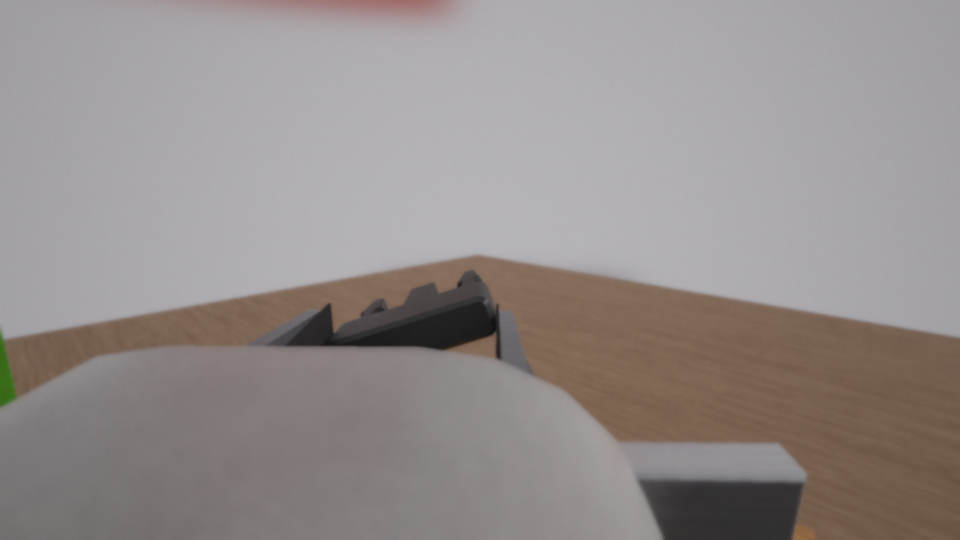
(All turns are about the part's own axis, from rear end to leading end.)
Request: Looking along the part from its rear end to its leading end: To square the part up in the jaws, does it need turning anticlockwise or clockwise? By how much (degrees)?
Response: Clockwise, 18 degrees
